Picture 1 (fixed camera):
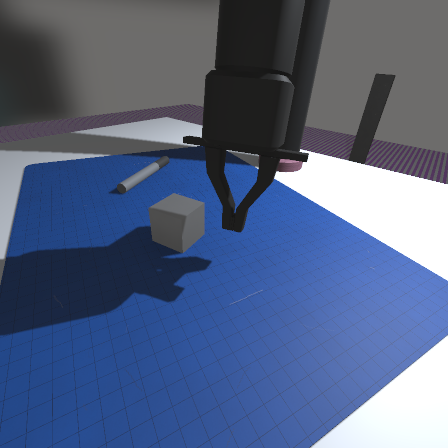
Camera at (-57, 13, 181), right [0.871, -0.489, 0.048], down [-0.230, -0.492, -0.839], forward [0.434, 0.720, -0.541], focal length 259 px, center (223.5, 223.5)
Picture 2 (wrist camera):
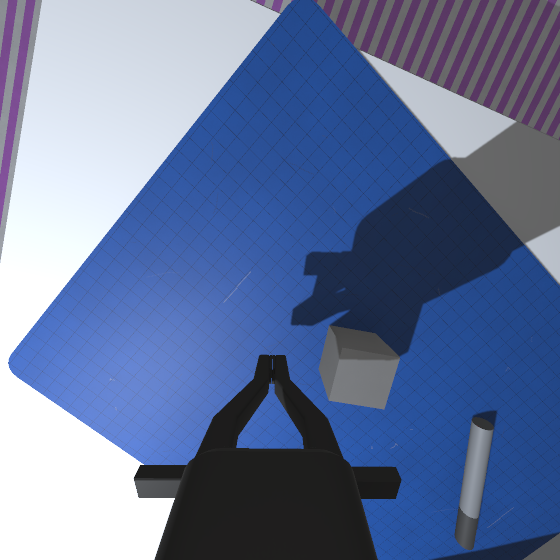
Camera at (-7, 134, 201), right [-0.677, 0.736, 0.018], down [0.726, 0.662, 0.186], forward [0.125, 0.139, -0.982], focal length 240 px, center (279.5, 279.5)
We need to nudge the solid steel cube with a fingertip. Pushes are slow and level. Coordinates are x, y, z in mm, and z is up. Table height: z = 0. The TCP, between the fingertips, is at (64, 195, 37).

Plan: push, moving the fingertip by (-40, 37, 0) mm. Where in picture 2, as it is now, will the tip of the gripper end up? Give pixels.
(344, 356)

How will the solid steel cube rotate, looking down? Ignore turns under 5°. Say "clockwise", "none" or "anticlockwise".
clockwise

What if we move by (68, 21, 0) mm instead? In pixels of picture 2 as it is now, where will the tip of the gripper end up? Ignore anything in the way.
(234, 438)

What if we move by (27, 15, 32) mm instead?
(260, 432)

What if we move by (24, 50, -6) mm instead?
(298, 417)
